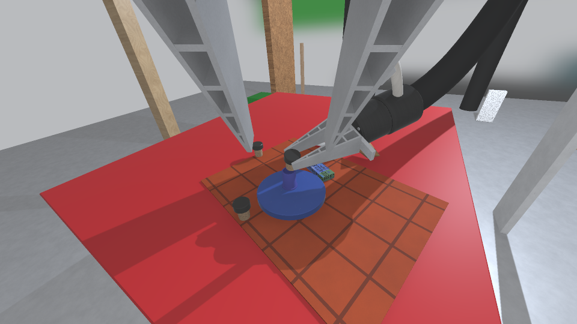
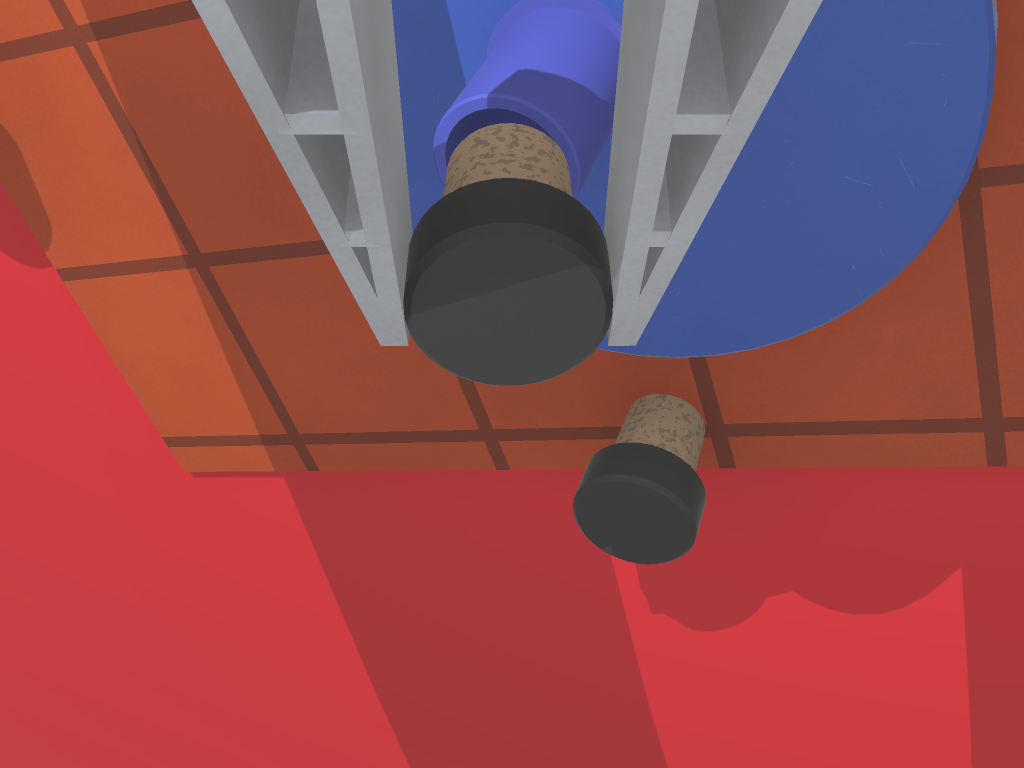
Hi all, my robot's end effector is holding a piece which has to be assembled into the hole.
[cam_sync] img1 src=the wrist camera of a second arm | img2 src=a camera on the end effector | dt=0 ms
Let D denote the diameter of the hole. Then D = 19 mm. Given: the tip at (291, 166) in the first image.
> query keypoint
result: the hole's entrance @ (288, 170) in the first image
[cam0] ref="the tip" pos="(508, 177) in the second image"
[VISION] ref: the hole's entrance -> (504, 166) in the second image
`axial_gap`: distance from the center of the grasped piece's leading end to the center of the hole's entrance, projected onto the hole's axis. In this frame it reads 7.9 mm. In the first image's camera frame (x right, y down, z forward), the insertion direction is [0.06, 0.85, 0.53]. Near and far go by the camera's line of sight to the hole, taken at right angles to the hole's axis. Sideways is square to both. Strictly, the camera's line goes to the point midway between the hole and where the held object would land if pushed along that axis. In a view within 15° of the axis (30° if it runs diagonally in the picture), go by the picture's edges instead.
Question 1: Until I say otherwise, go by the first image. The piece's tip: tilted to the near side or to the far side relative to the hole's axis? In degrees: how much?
18° to the far side
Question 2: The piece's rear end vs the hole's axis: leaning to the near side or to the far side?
Near side
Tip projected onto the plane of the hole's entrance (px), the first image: (291, 170)
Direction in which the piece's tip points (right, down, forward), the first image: [-0.07, 0.66, 0.75]
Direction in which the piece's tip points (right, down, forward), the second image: [-0.01, -0.67, 0.74]
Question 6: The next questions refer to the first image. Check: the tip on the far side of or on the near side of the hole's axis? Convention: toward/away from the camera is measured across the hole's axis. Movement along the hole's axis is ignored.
Near side
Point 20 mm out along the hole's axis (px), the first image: (287, 160)
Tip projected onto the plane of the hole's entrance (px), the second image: (525, 149)
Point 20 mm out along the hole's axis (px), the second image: (458, 240)
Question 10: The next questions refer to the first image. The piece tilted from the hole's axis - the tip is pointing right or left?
Left
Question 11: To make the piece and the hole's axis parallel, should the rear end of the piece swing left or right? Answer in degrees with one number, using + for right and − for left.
-6
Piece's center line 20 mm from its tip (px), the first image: (291, 159)
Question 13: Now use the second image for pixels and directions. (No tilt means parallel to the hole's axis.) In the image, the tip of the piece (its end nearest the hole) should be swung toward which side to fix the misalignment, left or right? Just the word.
right
